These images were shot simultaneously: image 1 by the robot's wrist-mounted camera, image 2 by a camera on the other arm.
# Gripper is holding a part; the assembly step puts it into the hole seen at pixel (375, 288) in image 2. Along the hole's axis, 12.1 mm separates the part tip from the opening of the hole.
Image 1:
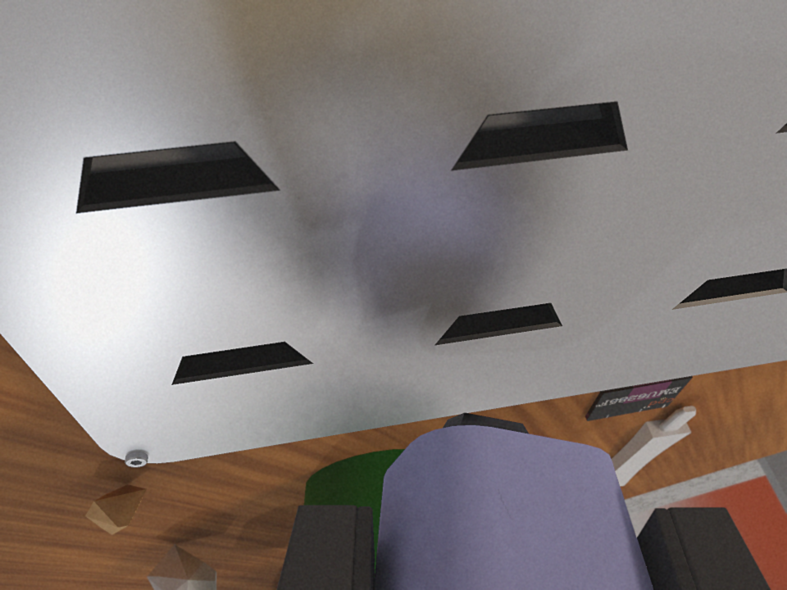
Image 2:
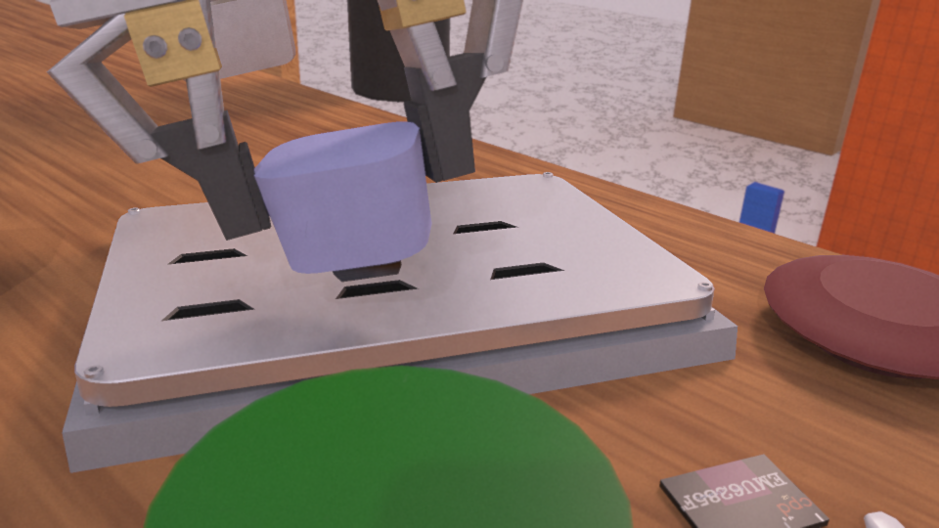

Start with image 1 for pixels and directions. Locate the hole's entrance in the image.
[502, 322]
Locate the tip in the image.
[489, 422]
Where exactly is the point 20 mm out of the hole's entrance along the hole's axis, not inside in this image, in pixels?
[536, 415]
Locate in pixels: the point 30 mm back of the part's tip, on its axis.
[506, 583]
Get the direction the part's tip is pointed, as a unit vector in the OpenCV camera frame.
[0.00, -0.77, 0.64]
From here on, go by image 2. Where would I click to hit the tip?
[371, 275]
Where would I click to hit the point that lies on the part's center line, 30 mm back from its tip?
[345, 178]
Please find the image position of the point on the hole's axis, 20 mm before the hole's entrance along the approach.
[372, 228]
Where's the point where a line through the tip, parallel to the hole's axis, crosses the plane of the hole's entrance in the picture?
[372, 312]
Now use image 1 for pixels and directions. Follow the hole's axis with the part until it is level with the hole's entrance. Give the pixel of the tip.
[473, 371]
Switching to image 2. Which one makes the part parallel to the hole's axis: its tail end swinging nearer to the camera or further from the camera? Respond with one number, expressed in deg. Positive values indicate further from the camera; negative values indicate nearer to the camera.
1
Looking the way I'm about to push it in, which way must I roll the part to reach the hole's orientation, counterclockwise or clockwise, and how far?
Counterclockwise, 20°.
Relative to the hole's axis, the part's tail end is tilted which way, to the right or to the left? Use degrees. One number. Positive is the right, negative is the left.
-11
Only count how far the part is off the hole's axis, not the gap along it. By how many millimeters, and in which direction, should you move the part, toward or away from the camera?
17 mm away from the camera
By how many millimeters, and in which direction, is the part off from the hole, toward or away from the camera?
17 mm toward the camera
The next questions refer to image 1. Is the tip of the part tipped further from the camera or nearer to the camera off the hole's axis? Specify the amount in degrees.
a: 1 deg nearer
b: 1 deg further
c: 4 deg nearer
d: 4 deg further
d
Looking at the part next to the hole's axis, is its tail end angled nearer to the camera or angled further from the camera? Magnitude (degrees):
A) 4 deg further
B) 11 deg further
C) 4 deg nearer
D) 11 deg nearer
C
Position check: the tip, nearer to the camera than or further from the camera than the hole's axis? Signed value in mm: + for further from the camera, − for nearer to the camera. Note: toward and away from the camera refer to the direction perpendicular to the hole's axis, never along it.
15
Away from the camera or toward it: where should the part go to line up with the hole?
Toward it
